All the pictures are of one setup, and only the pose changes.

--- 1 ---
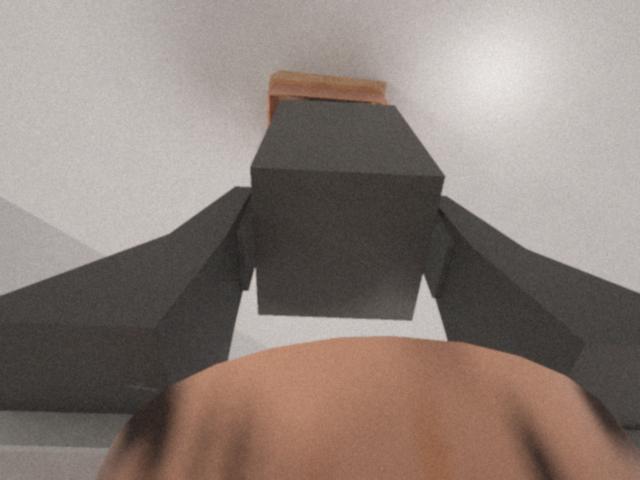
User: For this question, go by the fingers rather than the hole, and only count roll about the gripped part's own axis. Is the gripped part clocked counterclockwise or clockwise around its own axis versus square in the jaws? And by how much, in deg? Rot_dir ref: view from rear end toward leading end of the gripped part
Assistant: 0 degrees
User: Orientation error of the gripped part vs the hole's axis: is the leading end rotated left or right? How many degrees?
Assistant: 0 degrees
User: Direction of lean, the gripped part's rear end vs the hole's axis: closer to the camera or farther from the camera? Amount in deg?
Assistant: 0 degrees
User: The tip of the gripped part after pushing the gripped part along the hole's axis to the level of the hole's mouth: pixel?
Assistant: [333, 142]

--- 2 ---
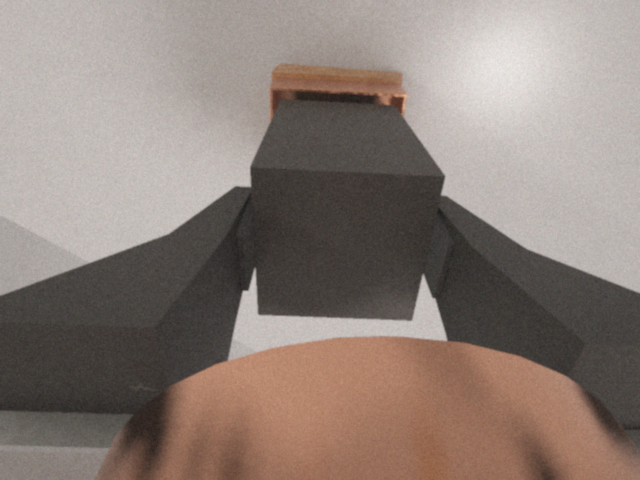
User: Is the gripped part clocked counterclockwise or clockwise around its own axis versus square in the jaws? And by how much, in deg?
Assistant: 0 degrees
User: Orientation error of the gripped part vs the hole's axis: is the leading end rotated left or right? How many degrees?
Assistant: 0 degrees
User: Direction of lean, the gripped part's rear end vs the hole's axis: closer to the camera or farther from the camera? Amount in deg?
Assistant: 0 degrees
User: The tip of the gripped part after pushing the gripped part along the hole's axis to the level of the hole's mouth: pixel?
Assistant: [334, 157]

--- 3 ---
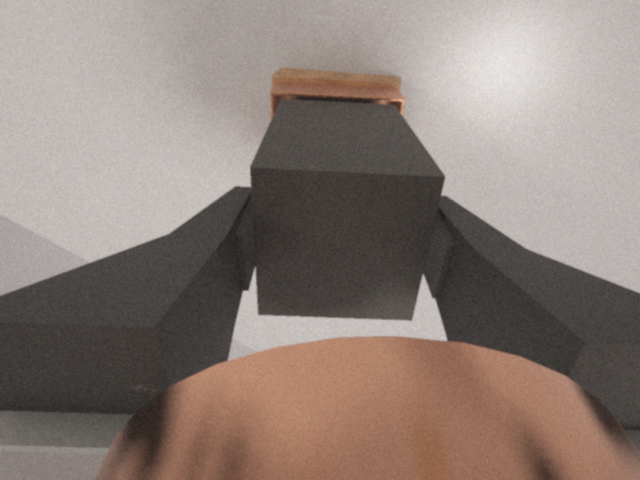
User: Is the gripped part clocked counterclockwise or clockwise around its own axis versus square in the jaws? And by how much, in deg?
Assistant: 0 degrees
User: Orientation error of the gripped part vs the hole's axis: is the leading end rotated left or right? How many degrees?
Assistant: 0 degrees
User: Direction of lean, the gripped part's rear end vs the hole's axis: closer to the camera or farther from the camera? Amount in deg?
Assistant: 0 degrees
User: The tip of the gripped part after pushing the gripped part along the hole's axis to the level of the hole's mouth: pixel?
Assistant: [334, 155]

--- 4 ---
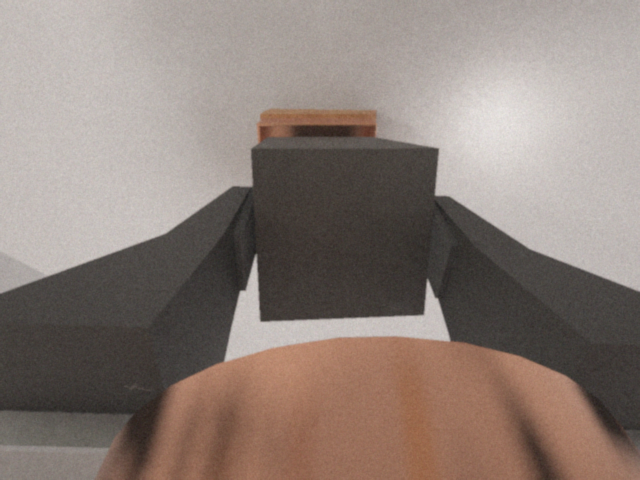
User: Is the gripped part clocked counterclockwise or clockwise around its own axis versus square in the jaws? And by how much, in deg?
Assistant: Counterclockwise, 3 degrees
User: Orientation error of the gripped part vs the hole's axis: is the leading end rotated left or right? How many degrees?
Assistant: Left, 5 degrees
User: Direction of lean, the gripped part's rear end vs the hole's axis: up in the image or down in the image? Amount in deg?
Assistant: Up, 7 degrees
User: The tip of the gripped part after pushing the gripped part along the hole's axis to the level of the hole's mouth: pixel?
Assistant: [321, 181]
